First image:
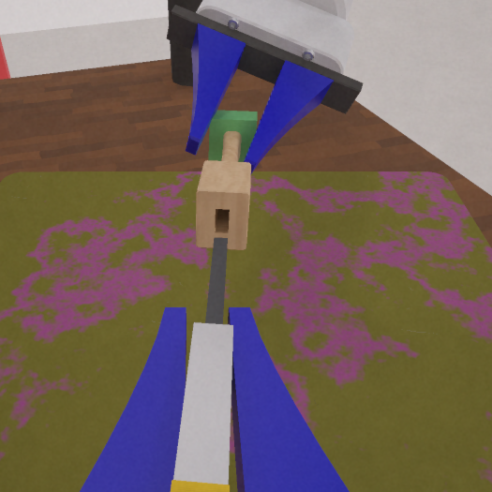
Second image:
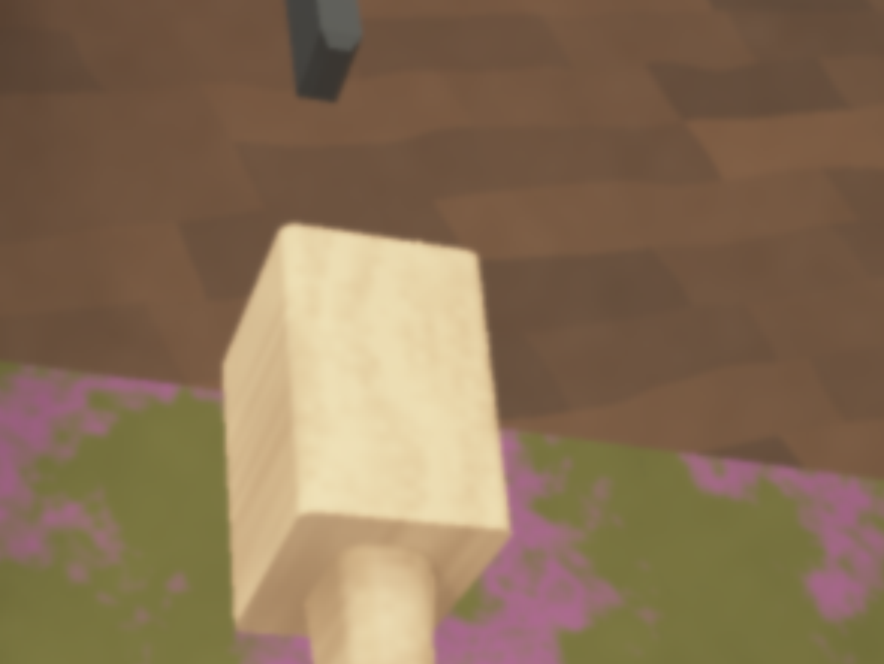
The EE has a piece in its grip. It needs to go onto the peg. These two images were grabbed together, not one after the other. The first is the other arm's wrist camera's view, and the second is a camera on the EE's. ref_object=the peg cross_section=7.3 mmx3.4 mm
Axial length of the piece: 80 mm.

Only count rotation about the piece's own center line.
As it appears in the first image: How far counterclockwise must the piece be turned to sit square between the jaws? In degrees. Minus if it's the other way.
-19
